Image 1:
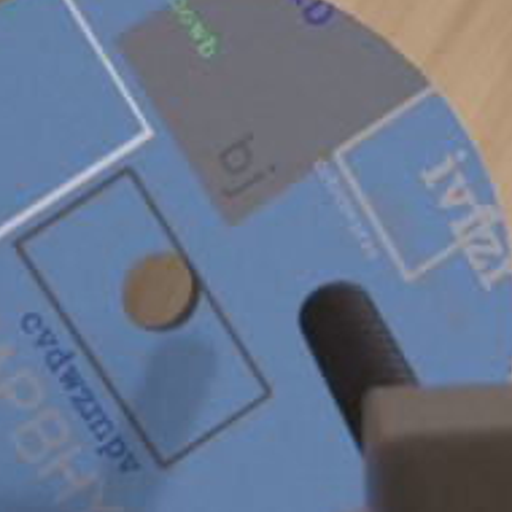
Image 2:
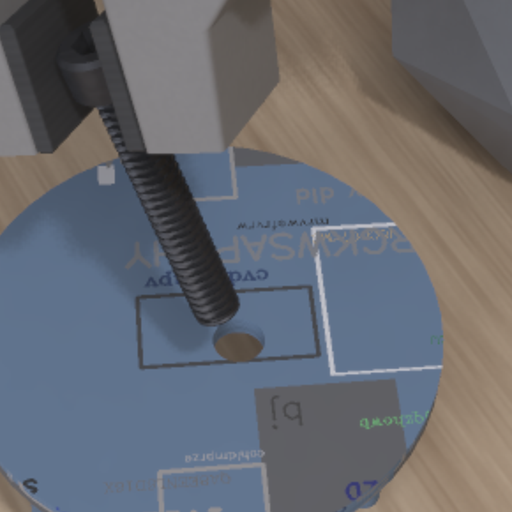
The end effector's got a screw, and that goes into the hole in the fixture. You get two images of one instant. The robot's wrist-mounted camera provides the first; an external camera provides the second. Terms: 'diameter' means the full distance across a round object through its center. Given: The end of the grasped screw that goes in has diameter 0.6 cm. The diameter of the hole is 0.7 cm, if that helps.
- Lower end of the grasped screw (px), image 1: (334, 311)
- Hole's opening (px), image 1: (160, 292)
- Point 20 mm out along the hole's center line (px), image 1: (222, 337)
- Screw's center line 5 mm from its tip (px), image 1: (353, 348)
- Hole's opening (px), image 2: (238, 340)
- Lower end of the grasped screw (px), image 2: (218, 310)
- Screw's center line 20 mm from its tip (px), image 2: (163, 192)
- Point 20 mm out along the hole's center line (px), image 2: (241, 249)
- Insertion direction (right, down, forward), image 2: [-0.07, 0.67, 0.74]
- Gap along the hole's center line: 19 mm
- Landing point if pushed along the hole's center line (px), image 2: (216, 394)
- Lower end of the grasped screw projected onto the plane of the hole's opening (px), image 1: (261, 272)

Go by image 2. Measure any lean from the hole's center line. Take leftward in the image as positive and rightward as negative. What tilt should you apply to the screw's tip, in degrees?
19°

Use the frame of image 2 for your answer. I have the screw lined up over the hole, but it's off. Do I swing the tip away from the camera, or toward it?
Away from the camera.

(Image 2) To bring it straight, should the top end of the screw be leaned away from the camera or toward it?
Lean it 11 degrees toward the camera.

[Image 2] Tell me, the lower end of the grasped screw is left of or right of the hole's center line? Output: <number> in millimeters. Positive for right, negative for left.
-3

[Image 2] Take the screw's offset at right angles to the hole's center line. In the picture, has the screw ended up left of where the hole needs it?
Yes

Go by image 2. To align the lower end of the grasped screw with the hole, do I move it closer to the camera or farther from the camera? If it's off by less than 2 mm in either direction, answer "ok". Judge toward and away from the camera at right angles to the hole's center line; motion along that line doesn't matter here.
Farther

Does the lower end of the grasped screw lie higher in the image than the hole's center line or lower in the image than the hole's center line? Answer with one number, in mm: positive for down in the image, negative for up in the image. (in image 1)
-1

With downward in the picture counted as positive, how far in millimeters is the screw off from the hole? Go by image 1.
-1 mm
